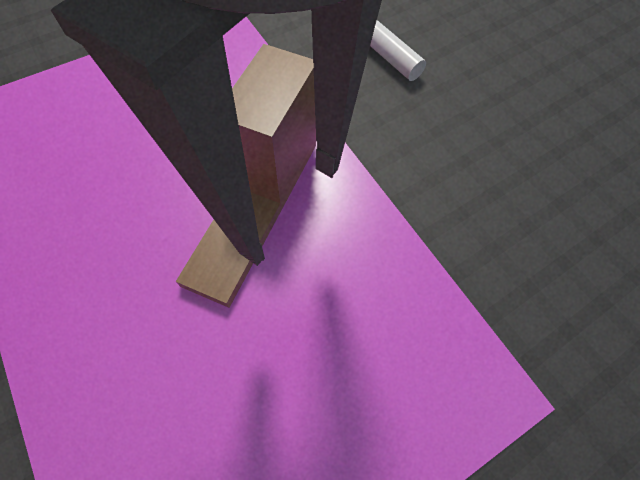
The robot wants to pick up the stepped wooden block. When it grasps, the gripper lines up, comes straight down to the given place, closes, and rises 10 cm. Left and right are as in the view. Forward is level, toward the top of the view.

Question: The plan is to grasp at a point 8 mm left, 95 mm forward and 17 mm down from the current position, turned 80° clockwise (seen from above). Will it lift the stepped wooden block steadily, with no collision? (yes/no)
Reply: yes
